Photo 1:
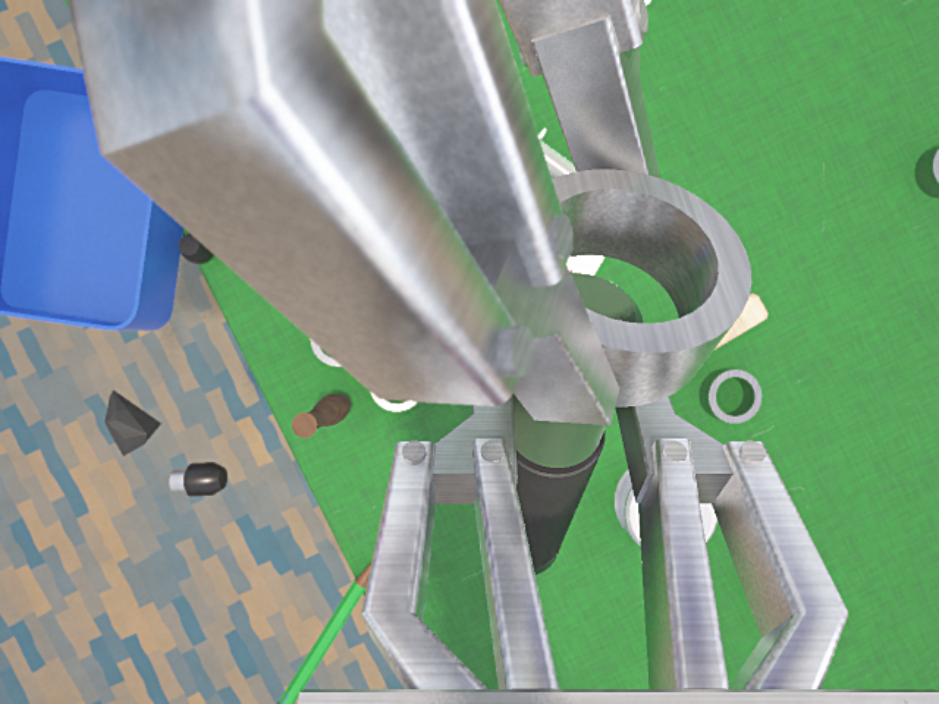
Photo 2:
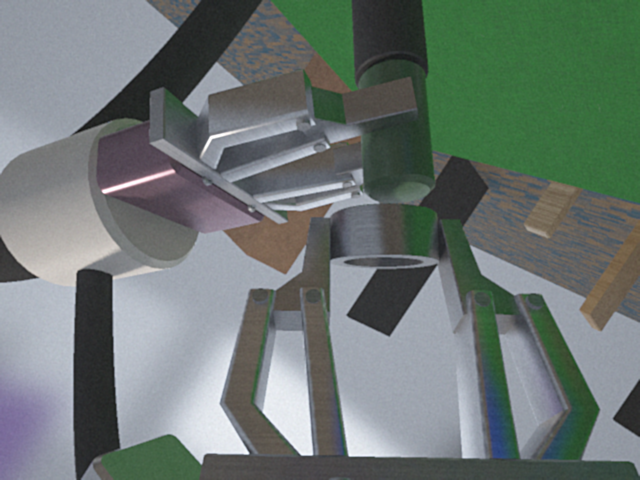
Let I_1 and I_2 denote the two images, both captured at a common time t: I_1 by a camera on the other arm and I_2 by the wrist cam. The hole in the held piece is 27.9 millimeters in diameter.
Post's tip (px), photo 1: (581, 312)
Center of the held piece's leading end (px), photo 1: (602, 313)
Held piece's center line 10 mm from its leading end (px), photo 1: (617, 277)
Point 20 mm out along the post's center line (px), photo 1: (600, 236)
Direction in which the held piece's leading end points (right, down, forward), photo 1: [-0.05, 0.54, 0.84]
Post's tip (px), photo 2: (399, 193)
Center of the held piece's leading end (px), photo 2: (382, 217)
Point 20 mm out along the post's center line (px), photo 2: (402, 248)
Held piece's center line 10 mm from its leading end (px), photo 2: (382, 244)
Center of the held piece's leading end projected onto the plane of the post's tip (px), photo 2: (381, 197)
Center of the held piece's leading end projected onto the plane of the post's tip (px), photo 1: (594, 339)
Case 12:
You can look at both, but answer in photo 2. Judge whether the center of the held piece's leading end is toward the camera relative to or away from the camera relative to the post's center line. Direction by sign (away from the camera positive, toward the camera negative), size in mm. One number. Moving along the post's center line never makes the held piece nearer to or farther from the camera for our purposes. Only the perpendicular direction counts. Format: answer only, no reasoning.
2.6
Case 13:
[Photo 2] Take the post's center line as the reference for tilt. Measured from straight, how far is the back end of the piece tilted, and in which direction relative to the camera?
3°, away from the camera
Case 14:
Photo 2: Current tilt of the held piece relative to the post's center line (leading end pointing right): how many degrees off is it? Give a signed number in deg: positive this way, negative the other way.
3
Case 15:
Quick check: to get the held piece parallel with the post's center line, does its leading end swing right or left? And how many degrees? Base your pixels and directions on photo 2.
3° left
